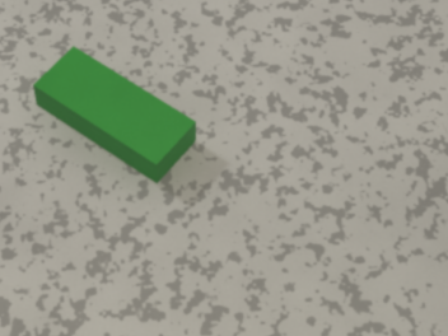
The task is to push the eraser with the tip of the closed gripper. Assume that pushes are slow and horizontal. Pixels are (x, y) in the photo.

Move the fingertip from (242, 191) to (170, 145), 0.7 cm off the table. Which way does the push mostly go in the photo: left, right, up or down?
left

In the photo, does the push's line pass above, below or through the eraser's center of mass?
Through it

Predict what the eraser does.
It slides along with almost no turn.
